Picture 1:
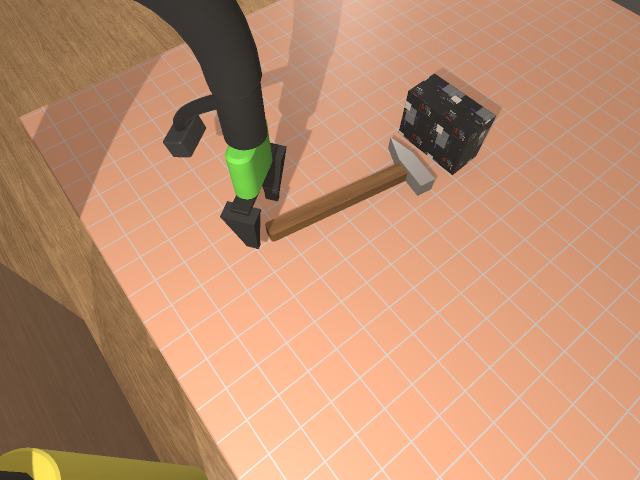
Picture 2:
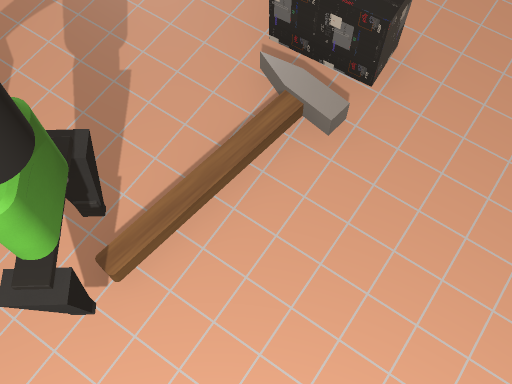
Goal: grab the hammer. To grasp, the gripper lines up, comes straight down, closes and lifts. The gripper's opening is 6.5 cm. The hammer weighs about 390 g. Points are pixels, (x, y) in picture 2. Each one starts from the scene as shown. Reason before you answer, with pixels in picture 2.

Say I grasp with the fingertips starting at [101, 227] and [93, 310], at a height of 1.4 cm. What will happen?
Way in: clear.
The fingers overlap it by 0.4 cm from their tips.
They only catch its edge, so the first finger pushes it aside.
Answer: A finger catches its edge, and pushes it aside.

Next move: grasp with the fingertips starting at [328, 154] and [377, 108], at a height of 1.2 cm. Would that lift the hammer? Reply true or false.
Way in: clear.
Between the pads: nothing. They close 0.9 cm to the side of it.
Answer: false

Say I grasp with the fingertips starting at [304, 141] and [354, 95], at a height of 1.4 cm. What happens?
Way in: clear.
The fingers overlap it by 1.0 cm from their tips.
Width at the pads: 2.4 cm
Once gripped, the pads press on it head-on.
Weight: about 390 g
Center of mass: [293, 105], 3.7 cm horizontally from the middle of where it's gripped
The pads can hold that.
Answer: It's held firmly, and lifts cleanly.

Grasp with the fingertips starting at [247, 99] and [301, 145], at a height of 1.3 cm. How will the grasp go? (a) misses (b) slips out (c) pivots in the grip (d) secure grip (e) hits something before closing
Way in: clear.
The fingers overlap it by 0.5 cm from their tips.
Width at the pads: 2.1 cm
Once gripped, the pads press on it head-on.
Weight: about 390 g
Center of mass: [293, 105], 2.5 cm horizontally from the middle of where it's gripped
The pads can hold that.
Answer: d
